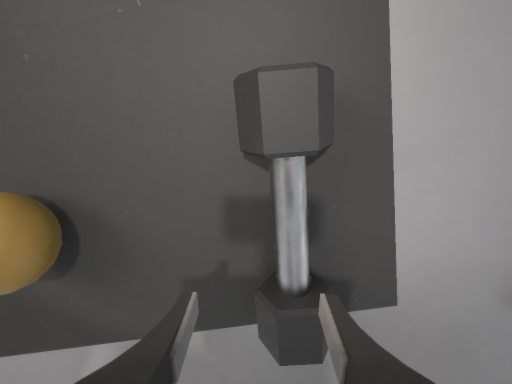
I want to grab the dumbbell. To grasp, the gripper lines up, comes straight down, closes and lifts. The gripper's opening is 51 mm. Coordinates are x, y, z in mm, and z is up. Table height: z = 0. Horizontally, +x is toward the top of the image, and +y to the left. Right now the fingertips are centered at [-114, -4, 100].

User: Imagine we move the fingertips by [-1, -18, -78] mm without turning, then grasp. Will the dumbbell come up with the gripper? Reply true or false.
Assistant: true

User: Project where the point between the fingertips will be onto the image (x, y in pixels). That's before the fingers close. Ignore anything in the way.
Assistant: [284, 229]

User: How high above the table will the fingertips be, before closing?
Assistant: 22 mm

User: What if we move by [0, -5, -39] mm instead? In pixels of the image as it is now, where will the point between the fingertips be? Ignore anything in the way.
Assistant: [267, 256]

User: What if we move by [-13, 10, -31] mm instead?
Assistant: [240, 284]

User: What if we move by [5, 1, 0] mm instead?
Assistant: [254, 292]

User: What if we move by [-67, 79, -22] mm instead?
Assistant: [120, 373]
